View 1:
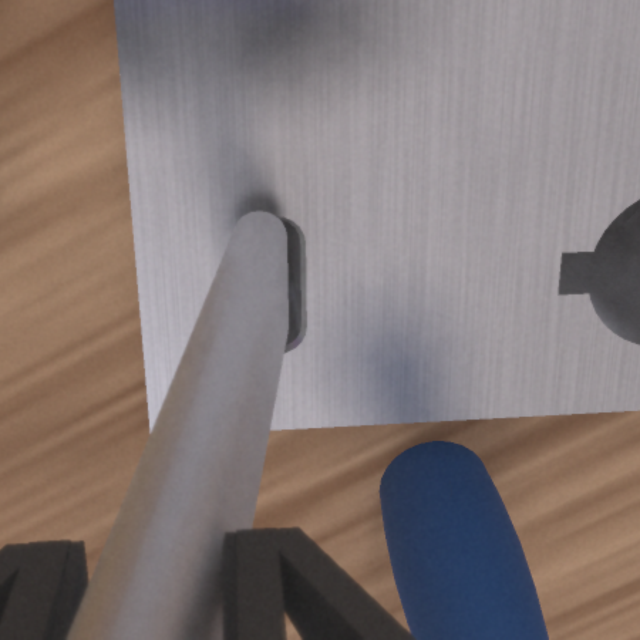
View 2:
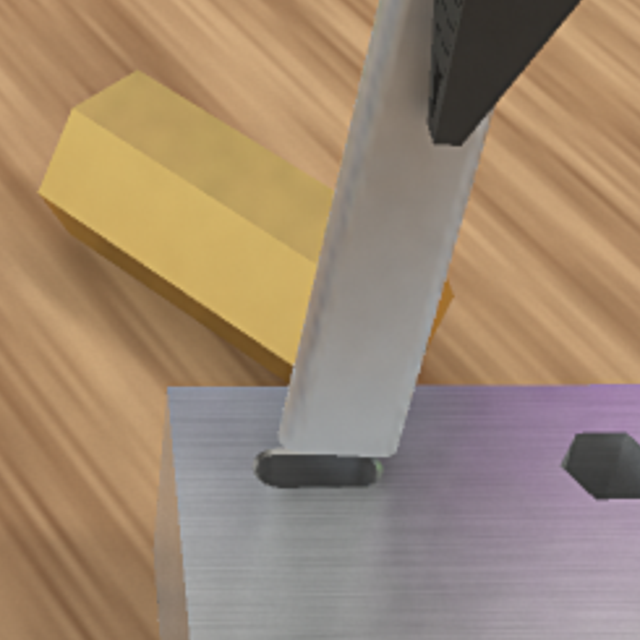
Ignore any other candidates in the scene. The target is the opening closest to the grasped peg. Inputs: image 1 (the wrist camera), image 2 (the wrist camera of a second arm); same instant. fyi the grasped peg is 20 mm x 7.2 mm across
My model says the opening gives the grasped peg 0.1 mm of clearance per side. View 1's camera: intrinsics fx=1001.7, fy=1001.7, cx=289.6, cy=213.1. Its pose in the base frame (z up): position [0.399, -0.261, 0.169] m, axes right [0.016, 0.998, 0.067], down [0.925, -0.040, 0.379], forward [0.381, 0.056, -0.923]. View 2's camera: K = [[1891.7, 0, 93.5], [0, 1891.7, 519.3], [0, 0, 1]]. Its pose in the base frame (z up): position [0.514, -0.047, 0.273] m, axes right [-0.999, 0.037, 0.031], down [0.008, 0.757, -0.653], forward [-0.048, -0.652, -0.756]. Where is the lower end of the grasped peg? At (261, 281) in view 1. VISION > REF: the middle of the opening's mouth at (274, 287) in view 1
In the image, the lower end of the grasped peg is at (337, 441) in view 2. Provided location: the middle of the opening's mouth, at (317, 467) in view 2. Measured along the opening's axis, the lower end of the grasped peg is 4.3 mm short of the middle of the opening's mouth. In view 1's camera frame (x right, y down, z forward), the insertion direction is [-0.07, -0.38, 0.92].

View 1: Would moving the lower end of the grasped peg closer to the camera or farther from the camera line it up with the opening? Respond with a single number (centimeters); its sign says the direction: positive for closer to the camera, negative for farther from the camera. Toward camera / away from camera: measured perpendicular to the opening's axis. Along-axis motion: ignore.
-0.3

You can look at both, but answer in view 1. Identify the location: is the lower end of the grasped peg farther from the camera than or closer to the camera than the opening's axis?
closer

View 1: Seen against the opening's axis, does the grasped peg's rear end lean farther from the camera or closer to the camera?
closer

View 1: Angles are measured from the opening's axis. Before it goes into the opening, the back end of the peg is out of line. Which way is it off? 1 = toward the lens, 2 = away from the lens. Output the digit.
1

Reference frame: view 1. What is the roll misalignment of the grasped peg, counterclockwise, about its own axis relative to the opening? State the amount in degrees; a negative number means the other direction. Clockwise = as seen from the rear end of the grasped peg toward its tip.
0

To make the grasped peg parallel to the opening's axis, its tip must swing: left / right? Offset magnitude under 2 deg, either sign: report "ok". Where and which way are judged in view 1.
left
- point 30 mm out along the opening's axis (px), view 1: (288, 406)
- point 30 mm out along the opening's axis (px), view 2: (341, 336)
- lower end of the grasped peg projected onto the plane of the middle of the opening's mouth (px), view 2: (334, 459)
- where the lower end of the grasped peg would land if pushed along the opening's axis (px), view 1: (260, 268)
